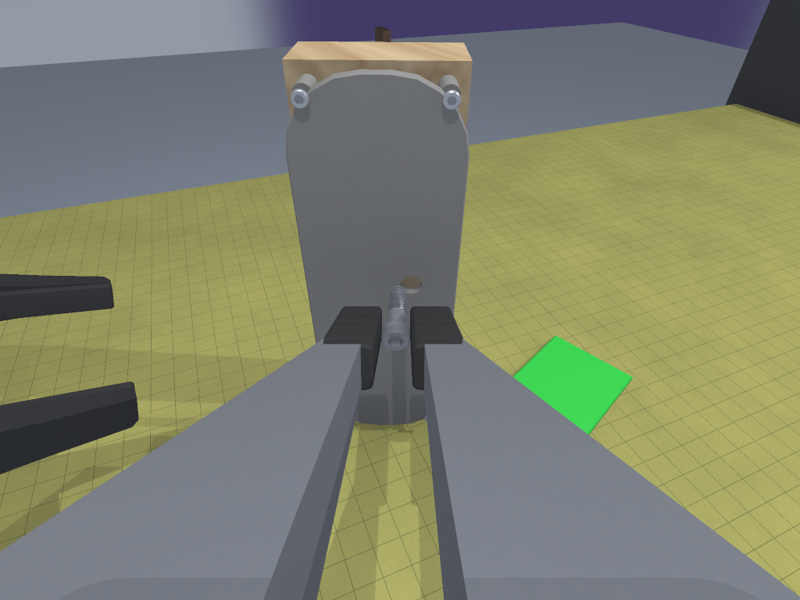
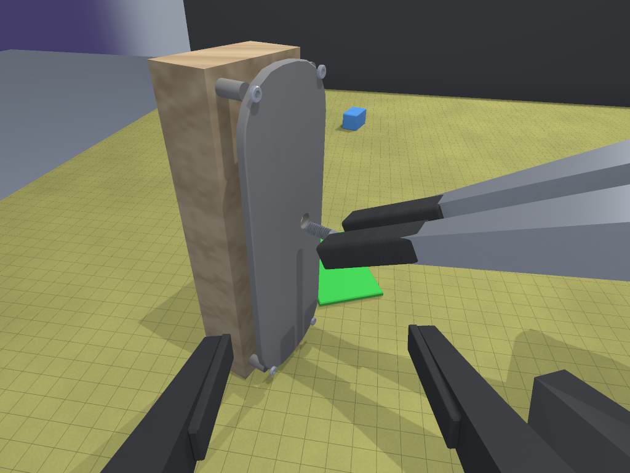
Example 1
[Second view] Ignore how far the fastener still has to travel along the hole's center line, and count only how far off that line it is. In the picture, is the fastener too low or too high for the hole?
It's too low in the picture.

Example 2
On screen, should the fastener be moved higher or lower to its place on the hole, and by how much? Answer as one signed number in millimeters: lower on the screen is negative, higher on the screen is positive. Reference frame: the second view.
+2 mm

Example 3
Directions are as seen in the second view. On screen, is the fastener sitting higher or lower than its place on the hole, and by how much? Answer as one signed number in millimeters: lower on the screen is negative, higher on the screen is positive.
-2 mm

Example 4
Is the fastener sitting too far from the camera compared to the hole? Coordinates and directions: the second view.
No
